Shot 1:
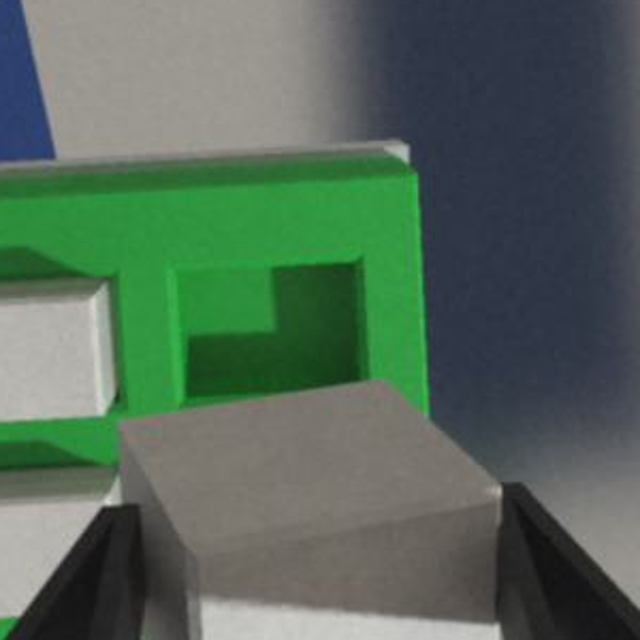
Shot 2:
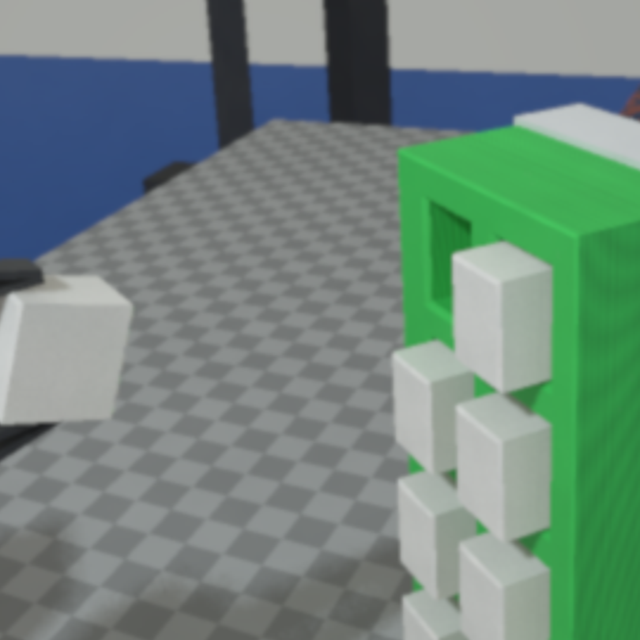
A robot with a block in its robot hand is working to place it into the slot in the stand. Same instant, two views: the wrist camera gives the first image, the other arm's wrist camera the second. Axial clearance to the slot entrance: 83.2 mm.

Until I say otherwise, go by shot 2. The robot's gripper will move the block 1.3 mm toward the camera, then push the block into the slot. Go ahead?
No. Swing the block's back end 12 deg down in the image and 17 deg away from the camera, pivoting on its leading end. Then make that move, and guide it straight in.

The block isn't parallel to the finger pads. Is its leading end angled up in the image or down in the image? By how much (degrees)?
down, 18 deg
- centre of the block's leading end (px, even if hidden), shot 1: (254, 484)
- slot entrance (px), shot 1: (268, 331)
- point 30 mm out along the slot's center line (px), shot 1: (265, 374)
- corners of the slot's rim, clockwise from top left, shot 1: (175, 273), (354, 262), (361, 389), (183, 400)
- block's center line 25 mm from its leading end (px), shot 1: (352, 621)
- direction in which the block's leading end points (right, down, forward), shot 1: [-0.32, -0.25, 0.91]
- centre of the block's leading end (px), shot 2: (107, 346)
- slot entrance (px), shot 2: (446, 265)
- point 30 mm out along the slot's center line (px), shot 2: (333, 293)
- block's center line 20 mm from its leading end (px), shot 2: (19, 346)
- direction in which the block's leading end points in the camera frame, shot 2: [0.83, 0.08, 0.55]
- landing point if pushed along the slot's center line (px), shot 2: (443, 264)
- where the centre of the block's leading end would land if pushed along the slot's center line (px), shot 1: (267, 322)

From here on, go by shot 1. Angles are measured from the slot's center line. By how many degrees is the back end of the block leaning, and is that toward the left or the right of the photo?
18°, toward the right.

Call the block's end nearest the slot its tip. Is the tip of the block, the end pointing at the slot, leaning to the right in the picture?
No
